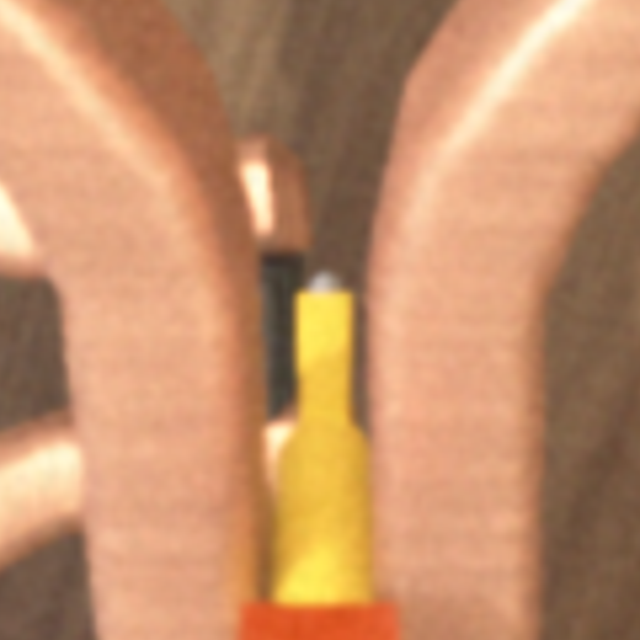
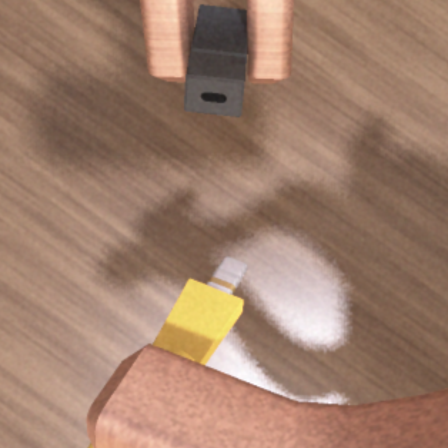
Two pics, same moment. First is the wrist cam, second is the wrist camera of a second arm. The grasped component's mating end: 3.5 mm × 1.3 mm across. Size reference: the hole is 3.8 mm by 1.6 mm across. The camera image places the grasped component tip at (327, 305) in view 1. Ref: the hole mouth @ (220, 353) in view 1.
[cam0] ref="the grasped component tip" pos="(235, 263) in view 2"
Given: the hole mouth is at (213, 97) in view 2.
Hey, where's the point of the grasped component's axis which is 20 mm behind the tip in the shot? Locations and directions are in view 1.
(324, 510)
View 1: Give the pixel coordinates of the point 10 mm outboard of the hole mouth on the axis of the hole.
(201, 373)
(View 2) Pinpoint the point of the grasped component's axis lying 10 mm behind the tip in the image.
(201, 318)
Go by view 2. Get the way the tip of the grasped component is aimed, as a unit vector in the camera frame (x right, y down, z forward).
[0.37, -0.62, 0.69]
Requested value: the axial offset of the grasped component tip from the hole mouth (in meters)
0.0253
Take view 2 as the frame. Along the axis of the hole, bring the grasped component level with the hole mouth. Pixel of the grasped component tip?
(244, 147)
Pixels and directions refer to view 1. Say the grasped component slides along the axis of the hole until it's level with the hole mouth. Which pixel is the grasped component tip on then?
(358, 264)
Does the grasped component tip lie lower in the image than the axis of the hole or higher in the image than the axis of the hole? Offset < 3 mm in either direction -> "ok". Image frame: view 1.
higher
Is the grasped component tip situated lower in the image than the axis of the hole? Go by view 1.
no
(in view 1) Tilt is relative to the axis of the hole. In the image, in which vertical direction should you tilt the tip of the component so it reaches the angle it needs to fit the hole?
Down
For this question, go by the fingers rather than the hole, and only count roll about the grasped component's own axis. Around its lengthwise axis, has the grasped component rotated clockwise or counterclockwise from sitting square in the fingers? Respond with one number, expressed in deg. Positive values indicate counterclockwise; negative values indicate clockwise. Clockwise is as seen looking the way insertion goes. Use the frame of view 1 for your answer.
-1
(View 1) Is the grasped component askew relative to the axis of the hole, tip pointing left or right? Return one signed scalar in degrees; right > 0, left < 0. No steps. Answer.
-3
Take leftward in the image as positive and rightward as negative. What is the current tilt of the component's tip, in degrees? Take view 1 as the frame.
3°
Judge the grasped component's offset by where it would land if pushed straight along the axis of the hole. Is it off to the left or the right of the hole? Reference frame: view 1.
right
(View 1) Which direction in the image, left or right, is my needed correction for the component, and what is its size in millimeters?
Left, 8.4 mm
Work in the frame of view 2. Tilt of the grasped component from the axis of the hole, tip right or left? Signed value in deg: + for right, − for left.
21
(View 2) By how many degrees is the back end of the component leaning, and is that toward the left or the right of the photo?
21°, toward the left.
